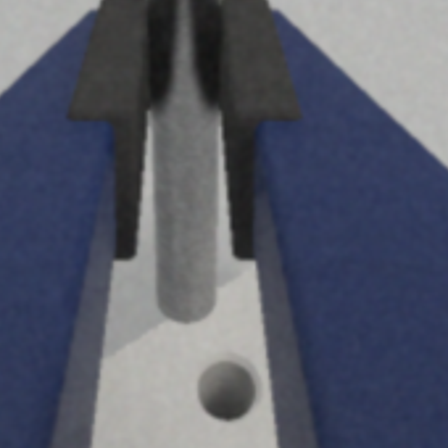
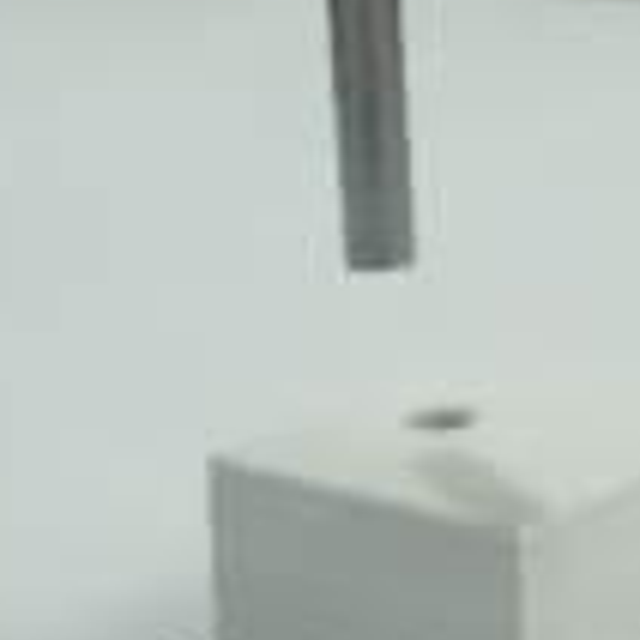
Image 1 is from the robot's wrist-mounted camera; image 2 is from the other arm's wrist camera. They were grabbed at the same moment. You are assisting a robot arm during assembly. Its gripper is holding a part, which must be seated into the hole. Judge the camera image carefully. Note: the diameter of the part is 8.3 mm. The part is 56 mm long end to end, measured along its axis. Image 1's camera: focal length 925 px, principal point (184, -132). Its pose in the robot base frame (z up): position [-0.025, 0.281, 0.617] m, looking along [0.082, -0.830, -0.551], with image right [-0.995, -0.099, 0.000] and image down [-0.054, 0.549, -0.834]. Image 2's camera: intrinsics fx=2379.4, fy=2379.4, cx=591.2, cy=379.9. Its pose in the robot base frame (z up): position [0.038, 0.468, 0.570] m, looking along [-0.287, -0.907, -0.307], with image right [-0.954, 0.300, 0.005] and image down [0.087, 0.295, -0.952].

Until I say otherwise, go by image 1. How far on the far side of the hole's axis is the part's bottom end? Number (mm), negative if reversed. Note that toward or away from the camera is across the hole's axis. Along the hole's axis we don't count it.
2.4

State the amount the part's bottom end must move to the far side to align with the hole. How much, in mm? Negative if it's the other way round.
-2.4

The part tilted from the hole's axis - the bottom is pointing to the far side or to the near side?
Near side

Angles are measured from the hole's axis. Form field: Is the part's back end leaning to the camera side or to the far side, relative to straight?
The back end leans 6° to the far side.

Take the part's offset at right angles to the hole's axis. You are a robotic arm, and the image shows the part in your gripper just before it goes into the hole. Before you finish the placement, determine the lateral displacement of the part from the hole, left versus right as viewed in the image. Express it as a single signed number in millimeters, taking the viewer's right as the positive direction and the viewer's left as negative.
-5.9 mm

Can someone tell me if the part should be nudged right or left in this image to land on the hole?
It should be nudged right.

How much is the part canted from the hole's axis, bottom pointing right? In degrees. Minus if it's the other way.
1
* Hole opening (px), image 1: (226, 386)
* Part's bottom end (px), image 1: (186, 296)
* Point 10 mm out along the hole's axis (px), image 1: (228, 349)
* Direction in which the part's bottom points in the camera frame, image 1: [0.01, 0.89, 0.45]
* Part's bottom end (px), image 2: (380, 265)
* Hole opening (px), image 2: (438, 416)
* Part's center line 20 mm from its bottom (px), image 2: (369, 91)
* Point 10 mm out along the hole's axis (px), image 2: (437, 334)
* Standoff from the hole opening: 18.3 mm
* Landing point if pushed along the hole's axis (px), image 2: (384, 415)
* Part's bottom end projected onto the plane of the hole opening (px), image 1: (186, 368)

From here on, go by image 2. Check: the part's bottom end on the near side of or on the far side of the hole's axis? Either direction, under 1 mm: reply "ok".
ok
